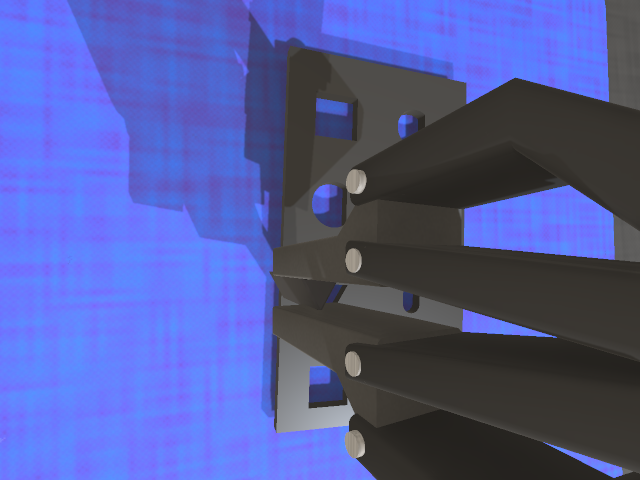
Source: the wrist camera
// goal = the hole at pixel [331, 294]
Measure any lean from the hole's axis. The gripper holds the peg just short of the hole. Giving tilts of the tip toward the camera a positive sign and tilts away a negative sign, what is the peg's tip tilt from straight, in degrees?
+2.9°
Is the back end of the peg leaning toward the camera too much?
No
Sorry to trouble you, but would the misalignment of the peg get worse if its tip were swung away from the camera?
No
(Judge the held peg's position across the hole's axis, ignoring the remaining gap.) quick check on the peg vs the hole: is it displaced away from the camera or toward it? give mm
toward the camera, 21.6 mm
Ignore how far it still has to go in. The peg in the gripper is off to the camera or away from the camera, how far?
To the camera, 21.6 mm.
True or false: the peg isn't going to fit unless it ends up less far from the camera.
False
